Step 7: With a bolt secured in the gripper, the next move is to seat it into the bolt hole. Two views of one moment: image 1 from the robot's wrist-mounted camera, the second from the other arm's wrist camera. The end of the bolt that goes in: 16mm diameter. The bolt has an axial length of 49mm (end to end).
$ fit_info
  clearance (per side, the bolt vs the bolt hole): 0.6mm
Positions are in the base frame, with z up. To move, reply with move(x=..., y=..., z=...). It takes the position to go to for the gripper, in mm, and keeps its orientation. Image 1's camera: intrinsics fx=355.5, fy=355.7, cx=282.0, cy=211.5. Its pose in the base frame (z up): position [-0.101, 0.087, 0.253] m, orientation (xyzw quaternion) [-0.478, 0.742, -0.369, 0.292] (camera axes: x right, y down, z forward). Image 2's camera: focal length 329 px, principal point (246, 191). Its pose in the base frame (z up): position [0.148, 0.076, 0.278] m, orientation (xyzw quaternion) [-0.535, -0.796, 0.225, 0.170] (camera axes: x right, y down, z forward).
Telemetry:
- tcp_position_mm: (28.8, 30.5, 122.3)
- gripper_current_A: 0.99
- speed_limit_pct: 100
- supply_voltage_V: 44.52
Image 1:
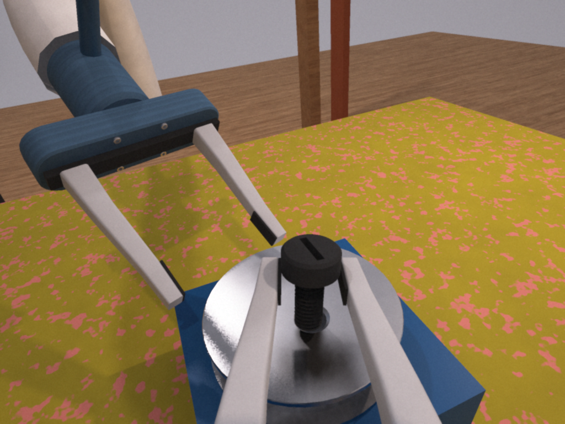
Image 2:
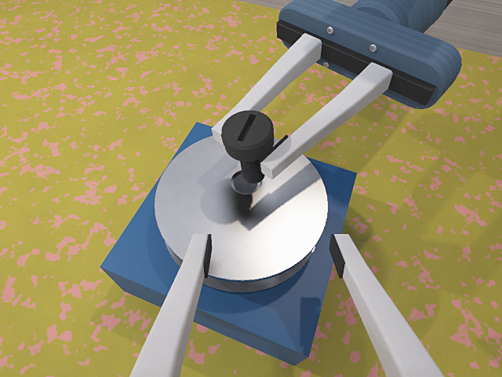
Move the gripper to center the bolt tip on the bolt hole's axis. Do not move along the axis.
move(x=33.7, y=26.2, z=122.3)
